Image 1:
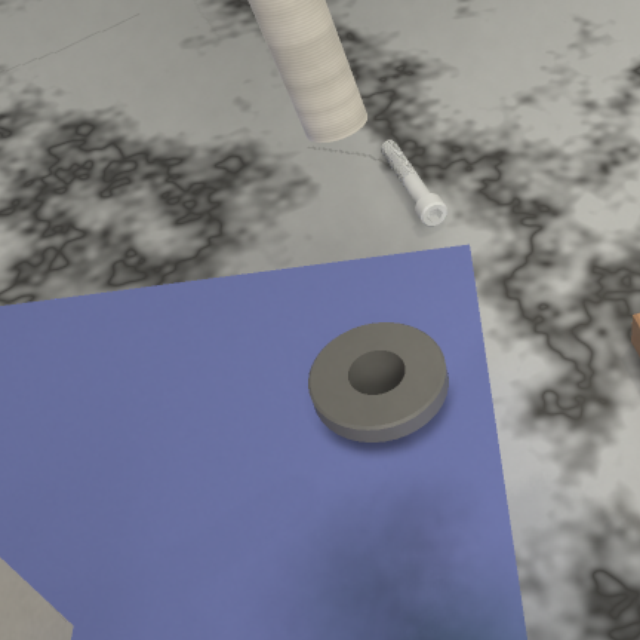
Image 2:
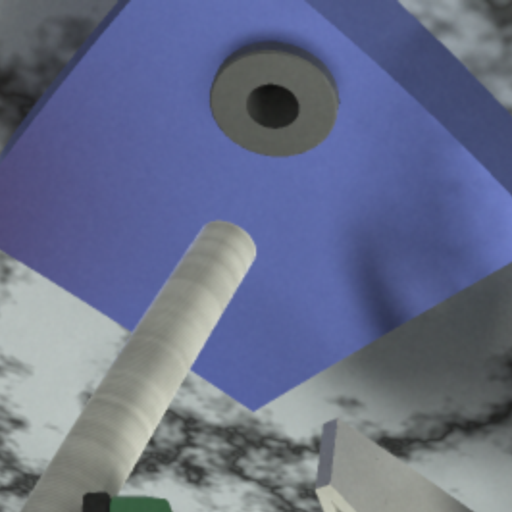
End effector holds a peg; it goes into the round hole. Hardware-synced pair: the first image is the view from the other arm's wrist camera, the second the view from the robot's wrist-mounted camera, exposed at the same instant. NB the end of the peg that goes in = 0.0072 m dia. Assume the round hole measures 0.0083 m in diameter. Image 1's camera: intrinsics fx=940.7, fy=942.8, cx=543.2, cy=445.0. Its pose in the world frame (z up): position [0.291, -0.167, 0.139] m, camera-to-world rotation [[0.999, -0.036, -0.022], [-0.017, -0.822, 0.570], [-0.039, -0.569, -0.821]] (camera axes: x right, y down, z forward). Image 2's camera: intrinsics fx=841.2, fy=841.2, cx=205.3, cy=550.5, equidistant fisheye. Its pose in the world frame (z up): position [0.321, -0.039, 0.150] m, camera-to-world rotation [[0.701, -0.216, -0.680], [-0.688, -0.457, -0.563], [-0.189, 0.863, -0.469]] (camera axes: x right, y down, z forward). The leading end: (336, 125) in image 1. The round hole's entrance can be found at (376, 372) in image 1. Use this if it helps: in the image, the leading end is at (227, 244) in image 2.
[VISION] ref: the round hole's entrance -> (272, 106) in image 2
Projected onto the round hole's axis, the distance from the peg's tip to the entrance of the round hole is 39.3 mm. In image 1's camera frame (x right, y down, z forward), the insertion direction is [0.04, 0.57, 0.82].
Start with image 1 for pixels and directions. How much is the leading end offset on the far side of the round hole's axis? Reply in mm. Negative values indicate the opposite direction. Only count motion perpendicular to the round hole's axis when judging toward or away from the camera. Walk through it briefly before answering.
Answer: Image 1: leading end at (336, 125), round hole at (376, 372)
Image 2: leading end at (227, 244), round hole at (272, 106)
Let g be the gap along the axis, d the offset away from image 1's camera, and s the offset to the right in image 1
s ≈ 3.3 mm
In image 1 it looks 27.3 mm out along the axis: 0.65 g + 0.76 d - 0.01 s = 27.3
In image 2 it looks -0.9 mm across the axis (right is positive): -0.94 d + 0.34 s = -0.9
Solving: g = 39.5 mm, d = 2.2 mm
Answer: +2.2
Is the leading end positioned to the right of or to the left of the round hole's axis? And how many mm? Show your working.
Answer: Leading end at (336, 125), round hole at (376, 372)
Gap along the axis ≈ 39.3 mm
Pushed straight in, it lands at (396, 355)
Its miss has a component of 23.2 px to the right
Scale that way ≈ 7.0 px/mm
Offset = 23.2 / 7.0 = 3.3 mm
Answer: 3.3 mm right
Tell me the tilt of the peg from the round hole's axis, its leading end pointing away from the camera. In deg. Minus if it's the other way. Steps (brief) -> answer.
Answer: Leading end at (336, 125)
10 mm back along its center line: (301, 36)
If it were straight, that would be at (315, 41)
The difference has a component of 9.9 px further from the camera
At about 5.49 px/mm, that's 9.9 / 5.49 = 1.8 mm
Its tail end leans asin(1.8 / 10) = 10° that way, so its leading end points nearer to the camera
Answer: -10
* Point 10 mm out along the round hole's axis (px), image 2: (263, 140)
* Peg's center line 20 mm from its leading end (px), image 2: (154, 361)
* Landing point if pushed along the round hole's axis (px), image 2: (272, 85)
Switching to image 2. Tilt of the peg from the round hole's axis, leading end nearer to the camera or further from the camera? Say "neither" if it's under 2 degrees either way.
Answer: Nearer
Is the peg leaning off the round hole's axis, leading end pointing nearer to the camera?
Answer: Yes
